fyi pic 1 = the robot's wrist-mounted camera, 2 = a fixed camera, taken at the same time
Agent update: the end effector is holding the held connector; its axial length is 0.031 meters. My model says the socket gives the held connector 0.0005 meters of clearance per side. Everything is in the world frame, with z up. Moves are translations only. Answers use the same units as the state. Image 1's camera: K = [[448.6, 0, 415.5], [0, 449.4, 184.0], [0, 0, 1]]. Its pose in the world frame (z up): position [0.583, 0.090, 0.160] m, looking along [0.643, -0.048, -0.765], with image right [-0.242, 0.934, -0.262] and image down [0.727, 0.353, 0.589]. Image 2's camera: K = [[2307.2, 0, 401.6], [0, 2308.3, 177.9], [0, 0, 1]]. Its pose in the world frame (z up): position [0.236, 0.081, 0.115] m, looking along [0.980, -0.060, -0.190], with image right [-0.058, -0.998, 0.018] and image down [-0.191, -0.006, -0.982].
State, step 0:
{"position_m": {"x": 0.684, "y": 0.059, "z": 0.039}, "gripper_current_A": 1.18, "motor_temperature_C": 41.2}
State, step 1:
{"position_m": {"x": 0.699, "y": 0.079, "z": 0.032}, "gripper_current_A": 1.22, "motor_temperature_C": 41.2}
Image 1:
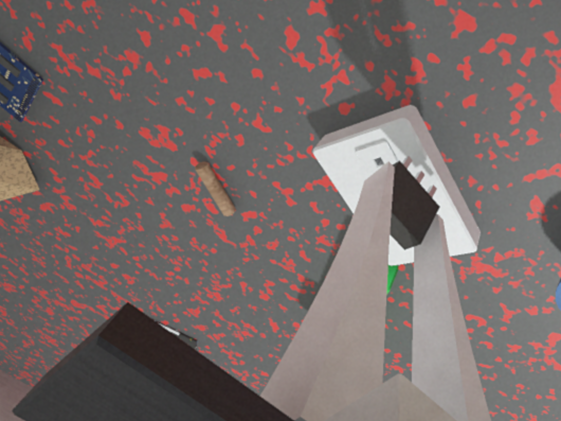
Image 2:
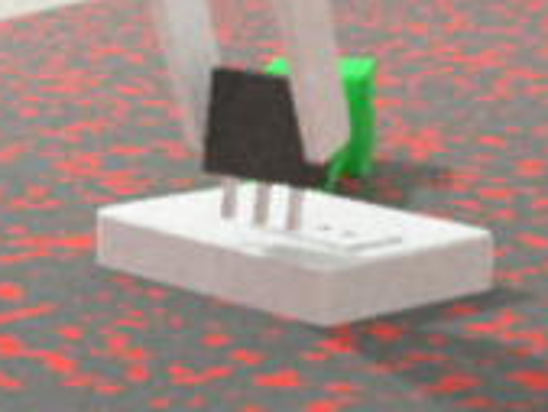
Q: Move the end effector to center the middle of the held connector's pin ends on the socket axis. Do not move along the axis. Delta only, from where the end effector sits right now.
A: {"x": 0.010, "y": -0.013, "z": 0.000}
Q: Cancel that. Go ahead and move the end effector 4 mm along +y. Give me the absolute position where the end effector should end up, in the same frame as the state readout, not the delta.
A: {"x": 0.699, "y": 0.083, "z": 0.032}
